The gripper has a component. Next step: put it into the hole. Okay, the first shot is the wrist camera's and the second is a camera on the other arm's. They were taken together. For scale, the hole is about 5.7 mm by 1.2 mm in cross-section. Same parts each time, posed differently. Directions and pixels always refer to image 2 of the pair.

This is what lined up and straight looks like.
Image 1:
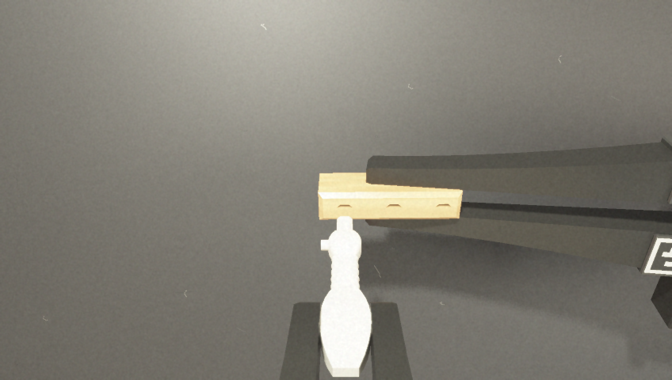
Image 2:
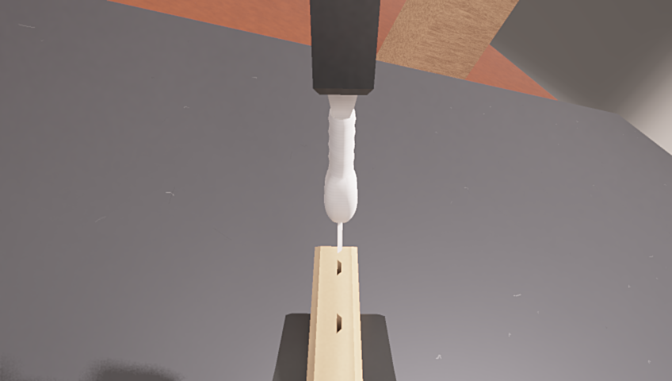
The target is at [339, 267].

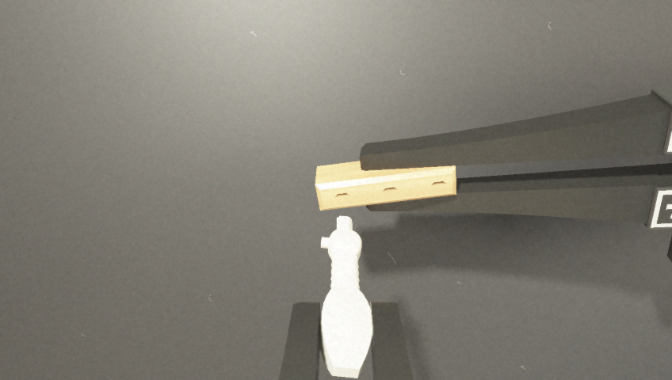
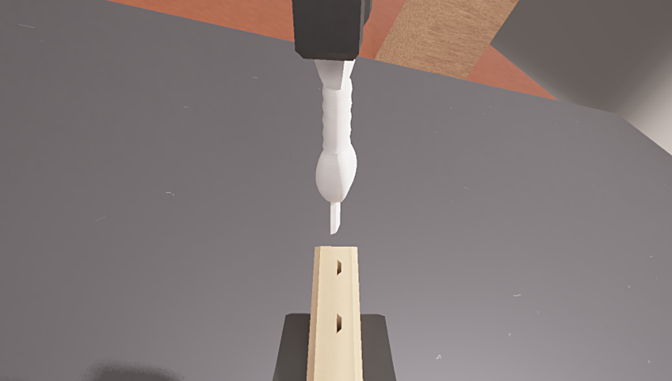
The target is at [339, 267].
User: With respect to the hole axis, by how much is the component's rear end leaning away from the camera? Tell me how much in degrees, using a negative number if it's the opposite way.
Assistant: 0
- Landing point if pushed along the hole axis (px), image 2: [335, 269]
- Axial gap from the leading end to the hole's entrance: 13.6 mm

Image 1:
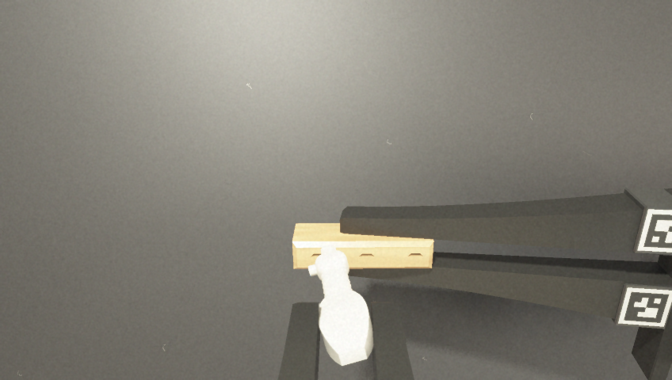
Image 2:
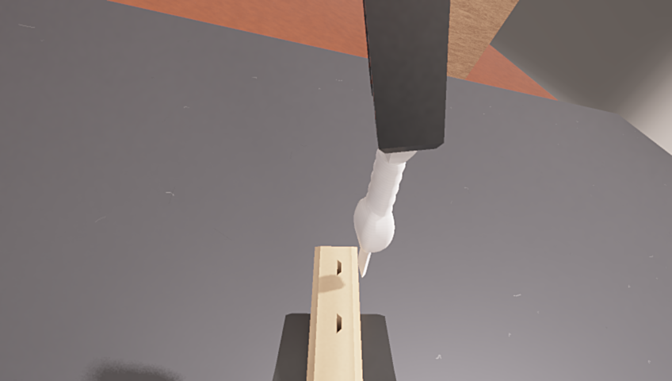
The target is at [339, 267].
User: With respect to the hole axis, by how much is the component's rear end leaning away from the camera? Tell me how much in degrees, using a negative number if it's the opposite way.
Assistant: -7
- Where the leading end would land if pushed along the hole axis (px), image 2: [360, 277]
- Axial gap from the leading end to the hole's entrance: 3.0 mm

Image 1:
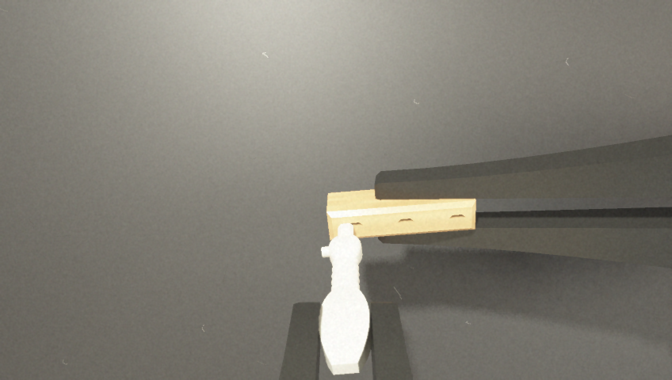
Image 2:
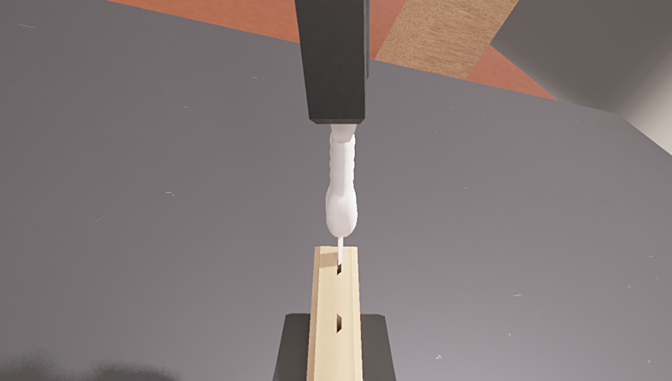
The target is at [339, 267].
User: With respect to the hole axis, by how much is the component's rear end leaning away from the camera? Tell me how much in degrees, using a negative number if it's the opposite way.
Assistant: 0
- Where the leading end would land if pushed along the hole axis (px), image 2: [340, 258]
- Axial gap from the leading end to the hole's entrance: 0.1 mm

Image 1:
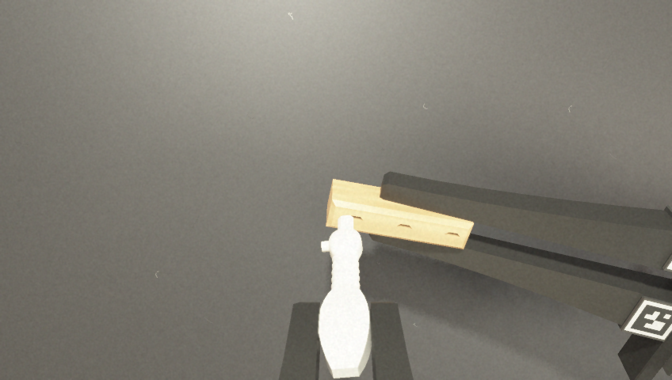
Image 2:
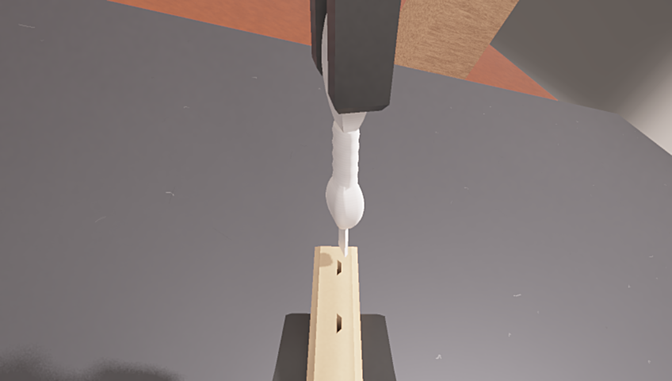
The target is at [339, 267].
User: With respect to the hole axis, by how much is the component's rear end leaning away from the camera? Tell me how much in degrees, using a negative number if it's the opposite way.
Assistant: 0
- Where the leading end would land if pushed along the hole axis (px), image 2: [343, 256]
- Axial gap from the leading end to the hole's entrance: 2.1 mm
